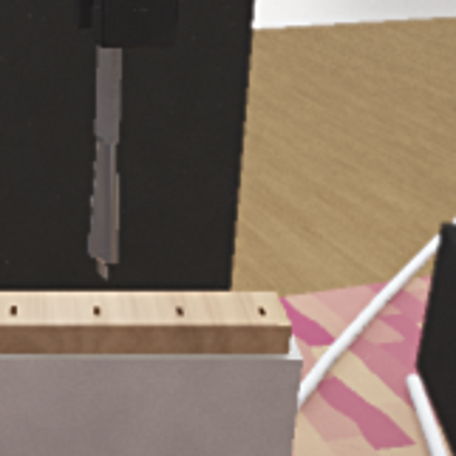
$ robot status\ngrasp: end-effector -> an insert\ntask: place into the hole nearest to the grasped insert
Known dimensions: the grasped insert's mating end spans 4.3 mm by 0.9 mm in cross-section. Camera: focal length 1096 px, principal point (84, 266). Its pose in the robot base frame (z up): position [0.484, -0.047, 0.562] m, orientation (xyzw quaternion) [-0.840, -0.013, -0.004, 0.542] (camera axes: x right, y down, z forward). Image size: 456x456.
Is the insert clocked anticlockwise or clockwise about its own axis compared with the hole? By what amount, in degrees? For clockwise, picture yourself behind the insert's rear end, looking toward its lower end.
Hard to tell from this view: probably between 8.0 degrees anticlockwise and 82.0 degrees anticlockwise. I'd look again from closer, or from another side.
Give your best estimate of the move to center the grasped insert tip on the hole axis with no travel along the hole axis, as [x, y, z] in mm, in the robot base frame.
[-1.1, -3.6, 0.0]
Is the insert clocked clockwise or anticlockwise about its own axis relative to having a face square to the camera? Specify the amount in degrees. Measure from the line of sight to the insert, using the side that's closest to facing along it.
Can't tell exactly from this view: somewhere between 20.0 degrees clockwise and 54.0 degrees anticlockwise. A closer look or another angle would help.
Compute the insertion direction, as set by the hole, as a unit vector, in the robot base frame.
[0.00, 0.00, -1.00]
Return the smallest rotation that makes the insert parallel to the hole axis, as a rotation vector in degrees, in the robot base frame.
[0, 0, 0]
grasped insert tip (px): (102, 276)
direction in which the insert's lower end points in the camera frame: [-0.02, 0.91, 0.41]
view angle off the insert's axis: 65.1 degrees
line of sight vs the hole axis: 63.3 degrees
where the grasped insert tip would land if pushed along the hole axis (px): (101, 304)
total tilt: 0.0 degrees
